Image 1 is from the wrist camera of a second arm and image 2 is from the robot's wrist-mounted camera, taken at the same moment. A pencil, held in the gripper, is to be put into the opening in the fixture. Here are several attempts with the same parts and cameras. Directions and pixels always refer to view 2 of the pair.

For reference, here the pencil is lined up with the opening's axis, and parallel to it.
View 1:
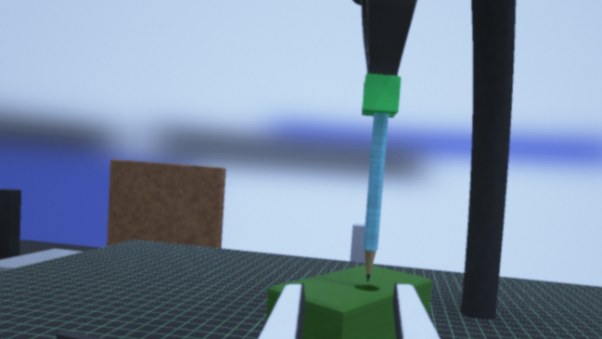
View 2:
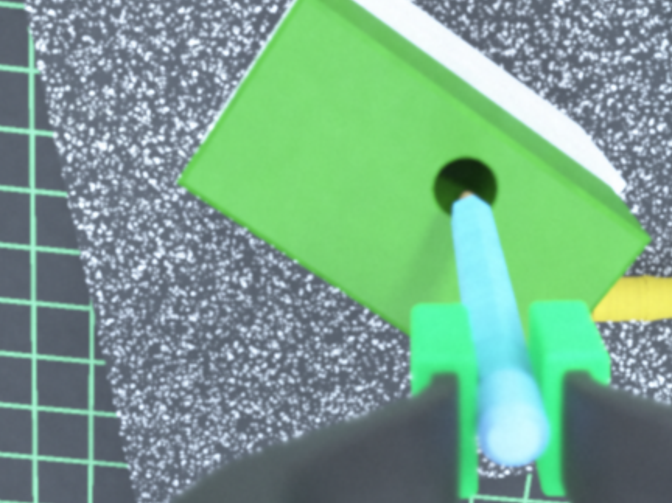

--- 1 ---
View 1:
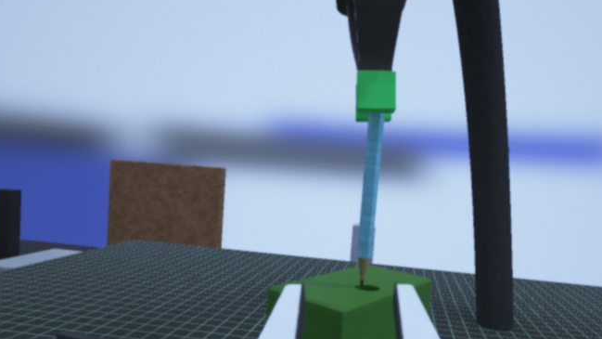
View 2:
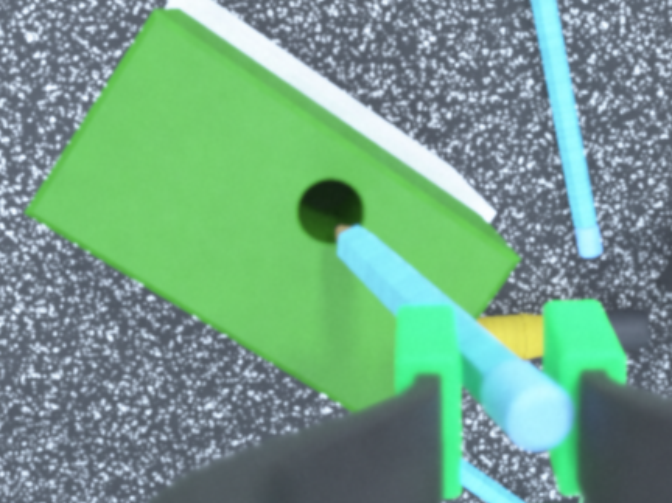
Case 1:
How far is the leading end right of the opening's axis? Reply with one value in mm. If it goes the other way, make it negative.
1.0
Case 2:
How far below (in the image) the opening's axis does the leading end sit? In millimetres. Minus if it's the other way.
2.9
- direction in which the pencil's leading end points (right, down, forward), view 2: [-0.29, -0.24, 0.93]

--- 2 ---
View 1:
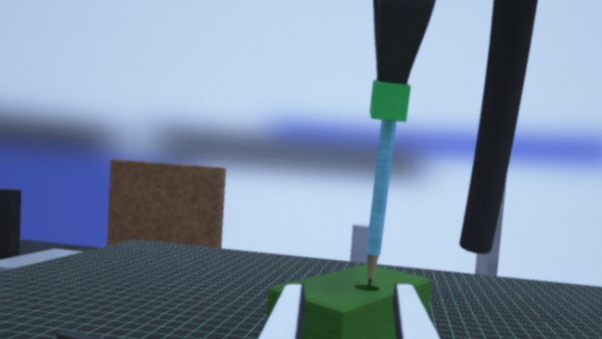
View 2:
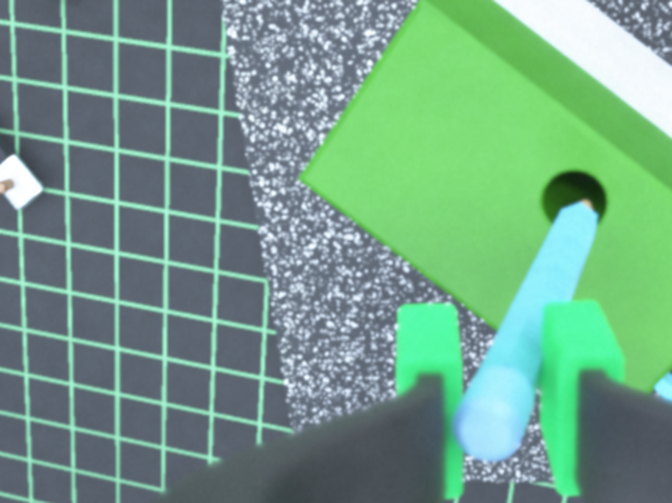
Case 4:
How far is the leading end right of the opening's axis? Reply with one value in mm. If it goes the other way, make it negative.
2.2
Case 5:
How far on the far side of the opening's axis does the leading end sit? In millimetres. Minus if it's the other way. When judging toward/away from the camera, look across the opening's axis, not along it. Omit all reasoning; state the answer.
-1.4
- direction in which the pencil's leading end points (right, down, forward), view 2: [0.23, -0.30, 0.92]
